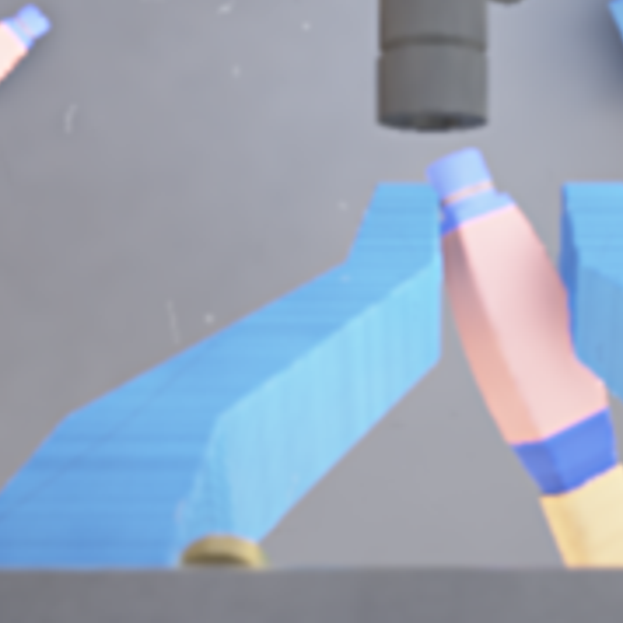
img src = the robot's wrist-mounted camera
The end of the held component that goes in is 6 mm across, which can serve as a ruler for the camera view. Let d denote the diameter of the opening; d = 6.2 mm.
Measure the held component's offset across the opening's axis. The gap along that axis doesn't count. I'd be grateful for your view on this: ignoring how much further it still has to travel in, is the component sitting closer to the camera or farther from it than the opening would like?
farther
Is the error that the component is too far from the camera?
Yes
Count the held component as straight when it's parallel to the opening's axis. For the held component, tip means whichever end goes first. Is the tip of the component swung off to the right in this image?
No.
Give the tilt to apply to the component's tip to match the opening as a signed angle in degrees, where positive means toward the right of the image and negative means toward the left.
+22°
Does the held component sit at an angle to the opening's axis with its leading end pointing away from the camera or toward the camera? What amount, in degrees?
toward, 1°
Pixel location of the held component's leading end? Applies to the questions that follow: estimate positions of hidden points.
(451, 160)
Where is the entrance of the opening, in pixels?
(432, 122)
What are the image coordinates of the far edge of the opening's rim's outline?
(432, 127)
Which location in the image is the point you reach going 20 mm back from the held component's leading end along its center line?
(522, 336)
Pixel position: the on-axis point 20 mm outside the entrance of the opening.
(431, 320)
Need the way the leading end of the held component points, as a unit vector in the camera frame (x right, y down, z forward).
[-0.37, -0.91, 0.20]
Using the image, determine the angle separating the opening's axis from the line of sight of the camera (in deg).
79°
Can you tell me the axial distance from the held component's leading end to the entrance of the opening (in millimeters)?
3.0 mm
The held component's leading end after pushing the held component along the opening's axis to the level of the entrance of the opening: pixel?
(451, 133)
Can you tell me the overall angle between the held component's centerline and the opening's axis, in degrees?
22°
